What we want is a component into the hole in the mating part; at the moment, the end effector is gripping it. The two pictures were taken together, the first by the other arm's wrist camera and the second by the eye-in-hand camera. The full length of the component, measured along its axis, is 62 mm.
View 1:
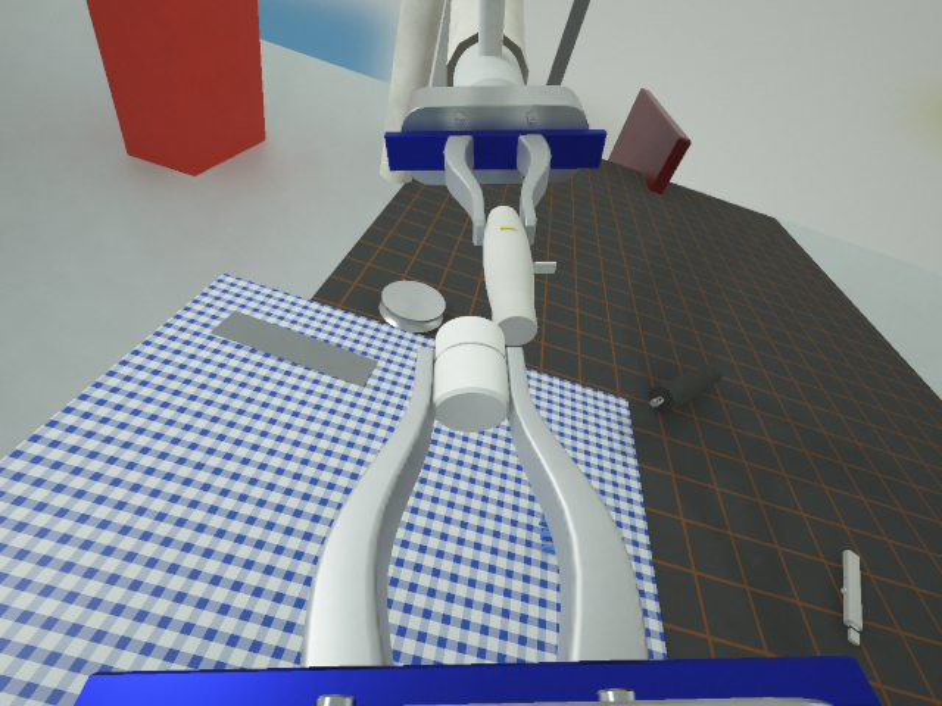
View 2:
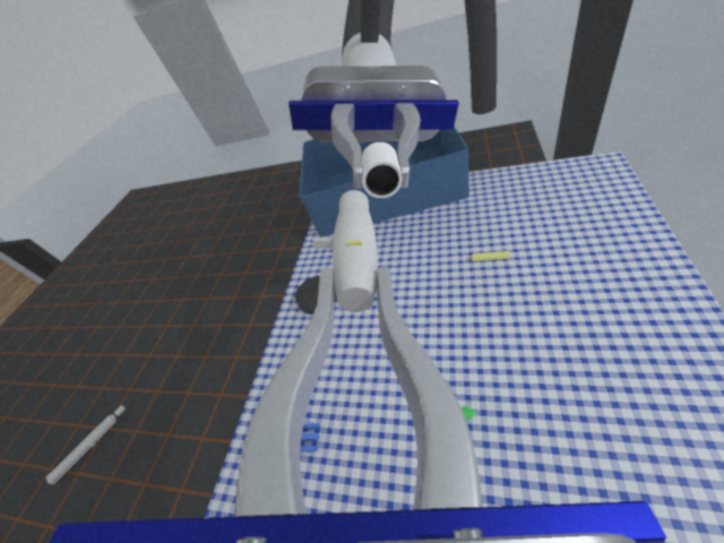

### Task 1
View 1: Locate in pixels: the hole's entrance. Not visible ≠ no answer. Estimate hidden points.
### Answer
[470, 341]

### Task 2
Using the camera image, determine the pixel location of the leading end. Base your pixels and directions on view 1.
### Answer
[515, 331]

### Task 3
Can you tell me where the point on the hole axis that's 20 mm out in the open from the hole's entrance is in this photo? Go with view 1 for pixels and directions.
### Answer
[469, 293]

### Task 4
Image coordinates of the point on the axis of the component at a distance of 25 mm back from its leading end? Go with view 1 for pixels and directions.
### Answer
[509, 279]

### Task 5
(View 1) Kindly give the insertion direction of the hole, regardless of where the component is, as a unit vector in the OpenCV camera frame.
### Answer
[0.02, 0.75, -0.66]

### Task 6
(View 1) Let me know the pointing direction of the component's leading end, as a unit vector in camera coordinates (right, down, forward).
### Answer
[0.02, 0.75, -0.66]

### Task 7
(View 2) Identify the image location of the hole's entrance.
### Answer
[382, 180]

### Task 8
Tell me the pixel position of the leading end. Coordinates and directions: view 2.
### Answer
[353, 202]

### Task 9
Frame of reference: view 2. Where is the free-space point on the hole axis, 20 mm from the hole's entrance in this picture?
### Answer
[385, 202]

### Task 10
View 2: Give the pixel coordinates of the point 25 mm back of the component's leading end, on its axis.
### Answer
[354, 233]

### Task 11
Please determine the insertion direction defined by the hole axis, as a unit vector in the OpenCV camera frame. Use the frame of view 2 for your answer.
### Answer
[-0.03, -0.68, 0.74]

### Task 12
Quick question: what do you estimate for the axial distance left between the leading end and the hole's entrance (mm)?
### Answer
9.5

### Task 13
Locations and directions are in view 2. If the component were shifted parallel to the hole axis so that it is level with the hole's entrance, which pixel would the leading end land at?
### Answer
[353, 192]

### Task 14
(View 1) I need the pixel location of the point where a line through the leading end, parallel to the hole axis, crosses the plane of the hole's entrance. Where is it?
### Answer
[518, 355]

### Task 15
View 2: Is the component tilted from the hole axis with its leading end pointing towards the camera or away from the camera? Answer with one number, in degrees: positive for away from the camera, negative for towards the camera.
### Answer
0

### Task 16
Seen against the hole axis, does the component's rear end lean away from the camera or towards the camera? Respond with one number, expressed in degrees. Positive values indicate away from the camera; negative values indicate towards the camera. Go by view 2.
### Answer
0

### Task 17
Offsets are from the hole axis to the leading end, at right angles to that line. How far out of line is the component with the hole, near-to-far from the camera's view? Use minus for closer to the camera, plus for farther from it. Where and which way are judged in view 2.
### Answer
+5.0 mm

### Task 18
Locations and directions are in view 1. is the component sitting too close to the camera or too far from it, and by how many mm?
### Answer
too far from the camera, 7.3 mm

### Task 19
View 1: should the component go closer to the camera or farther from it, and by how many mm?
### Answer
closer to the camera, 7.3 mm
